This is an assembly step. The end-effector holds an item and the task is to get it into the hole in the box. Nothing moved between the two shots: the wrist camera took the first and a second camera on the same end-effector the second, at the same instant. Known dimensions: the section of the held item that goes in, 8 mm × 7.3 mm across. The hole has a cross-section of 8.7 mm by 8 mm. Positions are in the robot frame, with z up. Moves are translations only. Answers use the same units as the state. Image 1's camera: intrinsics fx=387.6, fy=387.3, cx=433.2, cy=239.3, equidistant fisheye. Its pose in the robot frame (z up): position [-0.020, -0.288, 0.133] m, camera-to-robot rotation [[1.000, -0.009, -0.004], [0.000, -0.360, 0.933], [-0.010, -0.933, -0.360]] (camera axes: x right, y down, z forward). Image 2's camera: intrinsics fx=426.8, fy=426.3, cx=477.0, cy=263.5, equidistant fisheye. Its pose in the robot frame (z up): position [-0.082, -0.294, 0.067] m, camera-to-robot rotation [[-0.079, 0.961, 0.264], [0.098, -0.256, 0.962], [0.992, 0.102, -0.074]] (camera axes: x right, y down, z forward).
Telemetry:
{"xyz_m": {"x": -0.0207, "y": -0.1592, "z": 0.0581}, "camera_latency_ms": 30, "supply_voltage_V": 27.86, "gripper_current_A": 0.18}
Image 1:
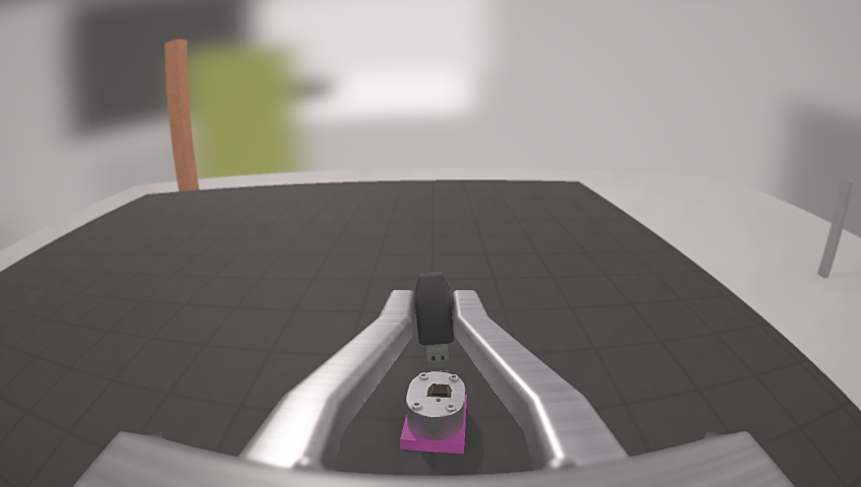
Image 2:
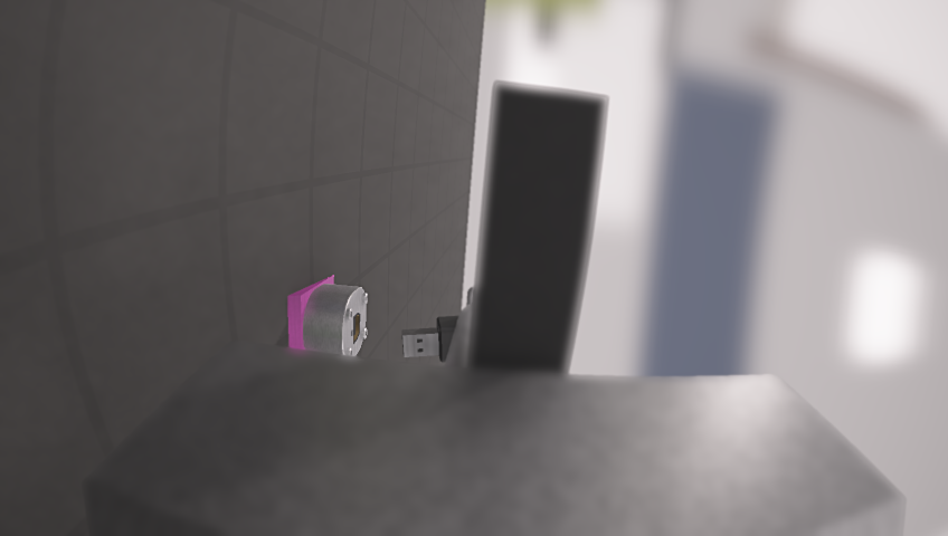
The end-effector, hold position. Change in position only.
{"x": 0.0000, "y": 0.0000, "z": 0.0000}
